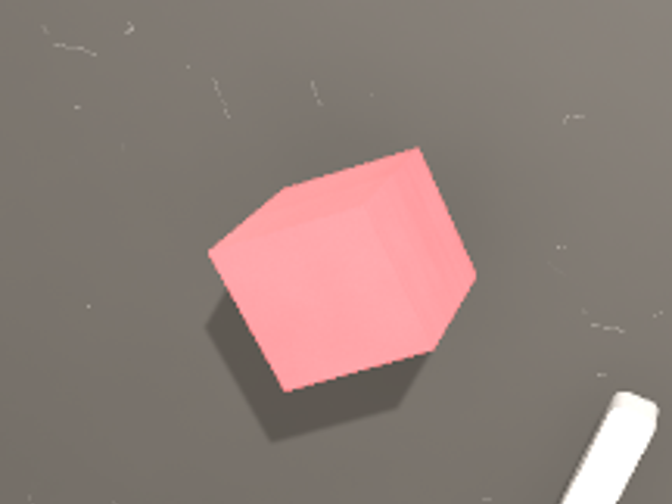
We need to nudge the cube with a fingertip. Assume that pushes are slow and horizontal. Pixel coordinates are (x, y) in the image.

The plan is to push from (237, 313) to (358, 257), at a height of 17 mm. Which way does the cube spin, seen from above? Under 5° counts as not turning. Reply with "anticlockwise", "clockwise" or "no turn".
no turn

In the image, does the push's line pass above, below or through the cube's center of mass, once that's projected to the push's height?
Through it

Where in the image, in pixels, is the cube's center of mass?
(354, 264)

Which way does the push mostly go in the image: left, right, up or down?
right
